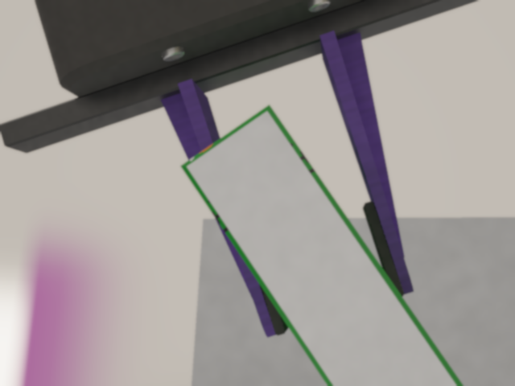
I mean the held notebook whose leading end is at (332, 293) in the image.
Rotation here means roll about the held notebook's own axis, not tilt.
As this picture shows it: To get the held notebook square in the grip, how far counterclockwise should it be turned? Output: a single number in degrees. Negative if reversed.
-16
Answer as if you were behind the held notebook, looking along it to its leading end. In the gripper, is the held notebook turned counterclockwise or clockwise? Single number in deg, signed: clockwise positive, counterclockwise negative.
16
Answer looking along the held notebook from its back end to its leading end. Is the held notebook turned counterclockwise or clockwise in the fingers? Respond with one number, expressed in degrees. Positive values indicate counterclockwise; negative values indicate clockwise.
-16
